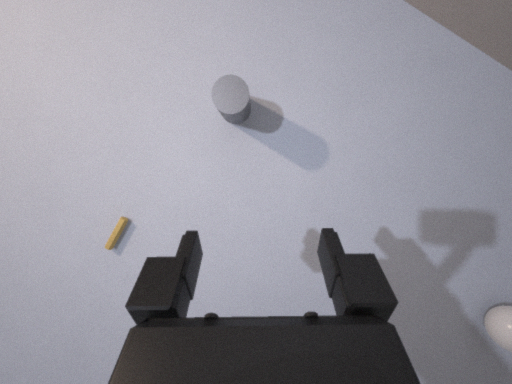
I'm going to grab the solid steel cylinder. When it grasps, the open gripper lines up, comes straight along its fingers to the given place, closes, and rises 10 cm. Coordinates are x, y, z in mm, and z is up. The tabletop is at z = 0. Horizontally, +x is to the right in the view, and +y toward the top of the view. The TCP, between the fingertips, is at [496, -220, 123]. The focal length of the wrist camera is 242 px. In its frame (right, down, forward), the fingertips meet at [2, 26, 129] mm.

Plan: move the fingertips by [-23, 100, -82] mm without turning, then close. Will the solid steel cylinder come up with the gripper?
Yes.

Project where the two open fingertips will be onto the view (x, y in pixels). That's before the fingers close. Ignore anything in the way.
[194, 94] and [269, 93]
